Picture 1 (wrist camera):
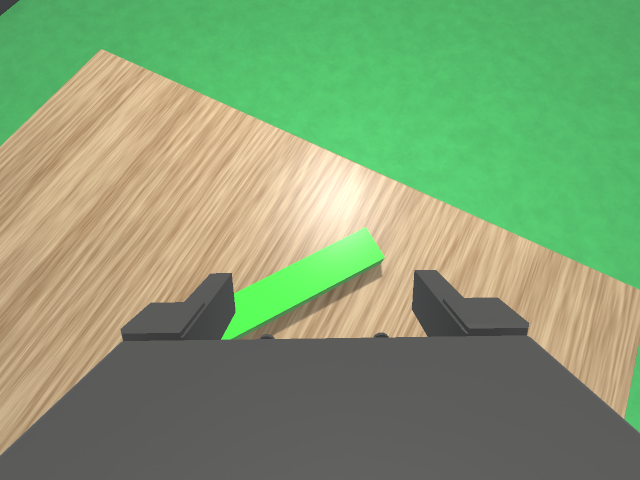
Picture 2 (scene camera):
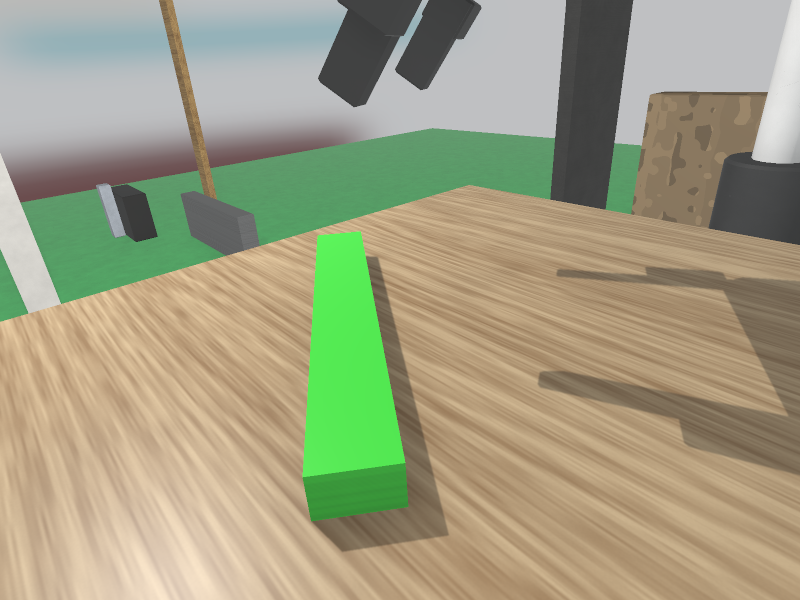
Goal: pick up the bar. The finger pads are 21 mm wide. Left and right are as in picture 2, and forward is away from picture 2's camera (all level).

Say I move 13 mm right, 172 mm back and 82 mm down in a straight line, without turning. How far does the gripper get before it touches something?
All the way
